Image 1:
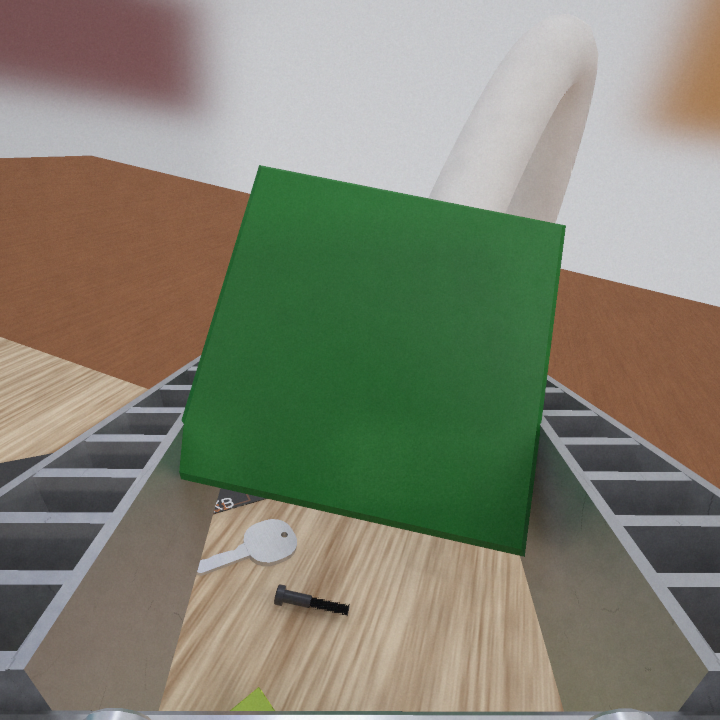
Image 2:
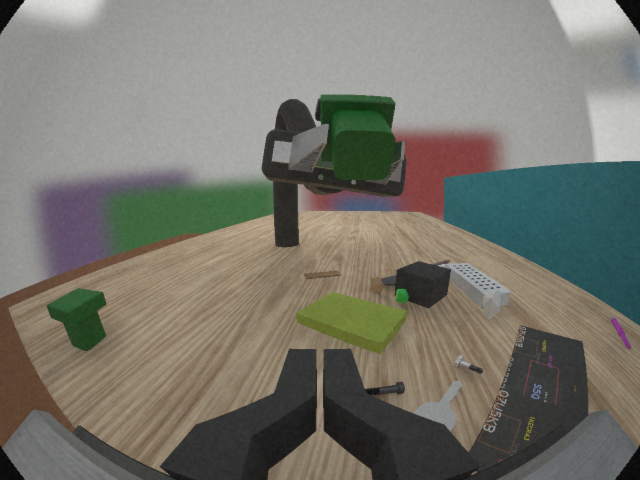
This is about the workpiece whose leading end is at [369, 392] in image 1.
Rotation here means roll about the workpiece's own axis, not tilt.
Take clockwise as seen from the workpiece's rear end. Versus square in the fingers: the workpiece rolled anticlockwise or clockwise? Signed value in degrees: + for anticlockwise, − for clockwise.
-12

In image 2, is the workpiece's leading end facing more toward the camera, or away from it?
Toward

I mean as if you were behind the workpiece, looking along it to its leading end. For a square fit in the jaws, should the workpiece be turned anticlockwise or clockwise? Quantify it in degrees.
Anticlockwise, 12°
